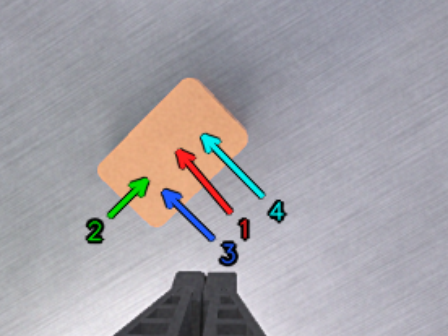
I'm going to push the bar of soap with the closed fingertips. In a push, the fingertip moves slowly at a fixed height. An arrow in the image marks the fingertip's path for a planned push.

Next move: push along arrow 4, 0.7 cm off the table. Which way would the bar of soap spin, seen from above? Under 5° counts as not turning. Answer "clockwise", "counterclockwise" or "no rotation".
counterclockwise
